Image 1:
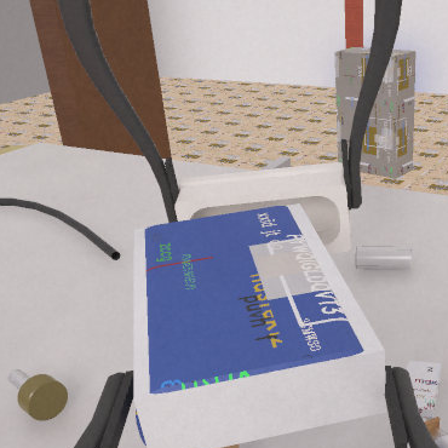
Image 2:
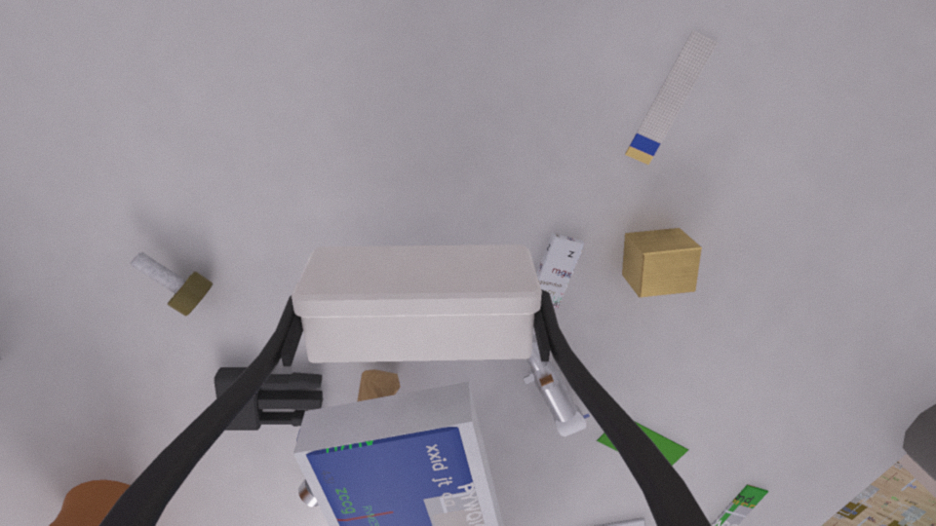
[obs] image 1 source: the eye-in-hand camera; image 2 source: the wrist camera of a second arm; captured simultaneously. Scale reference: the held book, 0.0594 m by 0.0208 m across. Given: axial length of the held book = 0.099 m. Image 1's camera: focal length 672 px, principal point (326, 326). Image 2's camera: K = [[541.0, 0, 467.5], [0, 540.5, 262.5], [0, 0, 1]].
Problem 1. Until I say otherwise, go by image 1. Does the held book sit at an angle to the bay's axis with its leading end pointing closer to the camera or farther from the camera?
farther
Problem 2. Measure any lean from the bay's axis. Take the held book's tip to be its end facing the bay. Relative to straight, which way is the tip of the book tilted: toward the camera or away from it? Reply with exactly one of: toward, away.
away
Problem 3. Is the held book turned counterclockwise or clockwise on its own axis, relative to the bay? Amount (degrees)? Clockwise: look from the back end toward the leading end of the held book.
clockwise, 1°
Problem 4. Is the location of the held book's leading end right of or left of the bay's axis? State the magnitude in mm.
left, 15.5 mm
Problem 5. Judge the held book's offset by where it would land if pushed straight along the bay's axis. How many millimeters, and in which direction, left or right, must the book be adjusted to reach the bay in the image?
15.5 mm, right
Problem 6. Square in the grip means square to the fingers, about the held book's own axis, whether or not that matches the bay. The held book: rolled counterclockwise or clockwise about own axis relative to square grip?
counterclockwise
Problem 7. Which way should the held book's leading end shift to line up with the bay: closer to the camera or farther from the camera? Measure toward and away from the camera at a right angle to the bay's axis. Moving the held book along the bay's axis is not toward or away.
farther
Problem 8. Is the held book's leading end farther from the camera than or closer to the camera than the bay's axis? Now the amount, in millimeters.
closer, 4.4 mm
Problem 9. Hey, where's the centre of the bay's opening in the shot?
(264, 227)
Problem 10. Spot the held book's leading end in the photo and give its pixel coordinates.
(221, 241)
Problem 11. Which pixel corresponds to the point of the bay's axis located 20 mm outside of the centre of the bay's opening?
(263, 248)
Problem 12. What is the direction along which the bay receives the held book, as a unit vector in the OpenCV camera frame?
[-0.05, -0.53, 0.85]
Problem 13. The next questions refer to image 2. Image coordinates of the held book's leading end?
(382, 416)
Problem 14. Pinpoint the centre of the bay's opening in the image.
(422, 332)
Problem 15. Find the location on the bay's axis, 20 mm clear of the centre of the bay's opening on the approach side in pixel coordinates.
(424, 380)
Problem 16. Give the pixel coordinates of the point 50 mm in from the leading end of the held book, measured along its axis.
(417, 511)
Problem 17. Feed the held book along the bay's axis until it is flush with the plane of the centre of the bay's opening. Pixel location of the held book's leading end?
(376, 349)
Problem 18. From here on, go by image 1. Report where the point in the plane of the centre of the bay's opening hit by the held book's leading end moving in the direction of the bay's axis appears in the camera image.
(227, 211)
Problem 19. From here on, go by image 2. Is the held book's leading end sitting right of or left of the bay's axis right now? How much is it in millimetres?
left, 14.6 mm
